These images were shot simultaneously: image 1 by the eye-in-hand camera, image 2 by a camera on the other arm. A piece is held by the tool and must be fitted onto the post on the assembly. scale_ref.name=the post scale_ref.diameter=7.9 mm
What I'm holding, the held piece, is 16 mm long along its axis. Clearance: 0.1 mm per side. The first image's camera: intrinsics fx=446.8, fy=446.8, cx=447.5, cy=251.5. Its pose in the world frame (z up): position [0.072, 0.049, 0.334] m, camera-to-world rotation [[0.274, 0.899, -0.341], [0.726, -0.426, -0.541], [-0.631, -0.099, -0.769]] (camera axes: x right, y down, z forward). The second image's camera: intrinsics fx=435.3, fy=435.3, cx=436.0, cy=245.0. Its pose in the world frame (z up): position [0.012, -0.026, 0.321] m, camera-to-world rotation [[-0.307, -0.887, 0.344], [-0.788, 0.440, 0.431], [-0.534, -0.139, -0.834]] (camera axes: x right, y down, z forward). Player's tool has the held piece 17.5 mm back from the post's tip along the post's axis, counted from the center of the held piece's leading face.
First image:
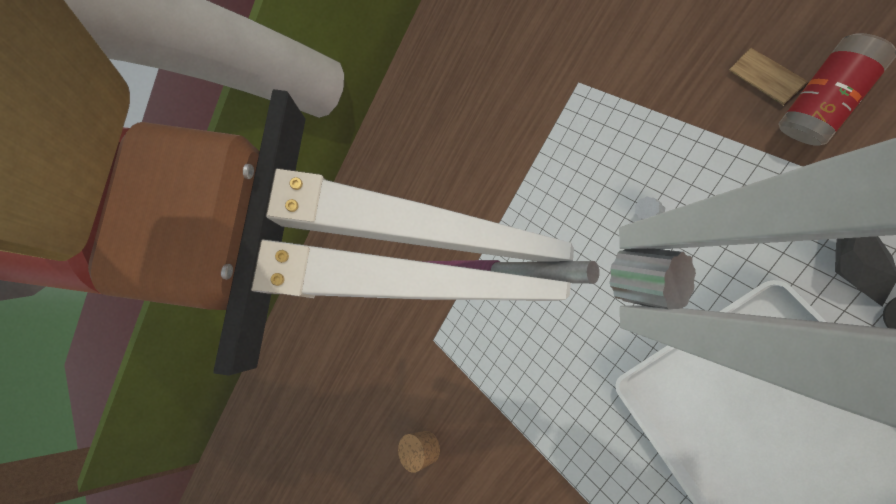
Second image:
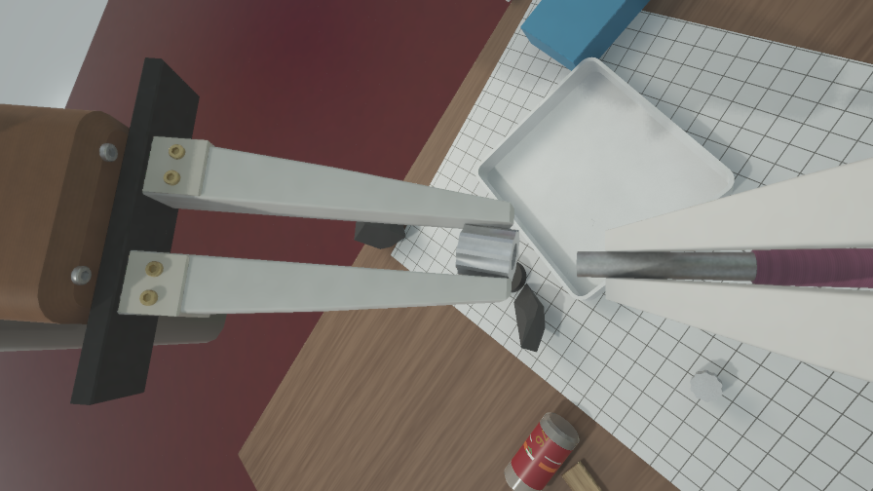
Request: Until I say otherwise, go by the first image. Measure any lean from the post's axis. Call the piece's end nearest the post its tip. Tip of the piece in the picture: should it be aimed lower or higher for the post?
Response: lower
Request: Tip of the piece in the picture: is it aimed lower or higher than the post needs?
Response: higher
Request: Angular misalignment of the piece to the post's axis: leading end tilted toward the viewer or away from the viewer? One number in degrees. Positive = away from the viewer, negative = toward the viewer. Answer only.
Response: 5
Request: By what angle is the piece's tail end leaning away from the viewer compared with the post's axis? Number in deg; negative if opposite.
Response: -5
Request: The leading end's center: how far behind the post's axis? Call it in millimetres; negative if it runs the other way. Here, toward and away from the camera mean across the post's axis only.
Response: -10.2
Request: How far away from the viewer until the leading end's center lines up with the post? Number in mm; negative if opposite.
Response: 10.2
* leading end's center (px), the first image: (626, 273)
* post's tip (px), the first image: (593, 272)
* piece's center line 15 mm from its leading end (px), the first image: (676, 281)
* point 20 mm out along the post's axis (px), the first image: (651, 272)
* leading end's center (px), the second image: (514, 256)
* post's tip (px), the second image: (577, 264)
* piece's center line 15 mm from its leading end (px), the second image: (466, 249)
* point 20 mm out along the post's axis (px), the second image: (512, 263)
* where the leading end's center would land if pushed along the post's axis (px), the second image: (574, 257)
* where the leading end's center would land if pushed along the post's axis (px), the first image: (575, 273)
